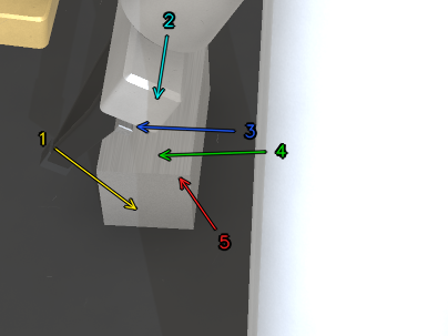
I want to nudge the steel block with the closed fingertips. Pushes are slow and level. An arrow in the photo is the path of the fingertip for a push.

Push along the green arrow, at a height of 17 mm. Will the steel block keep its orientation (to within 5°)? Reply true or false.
false
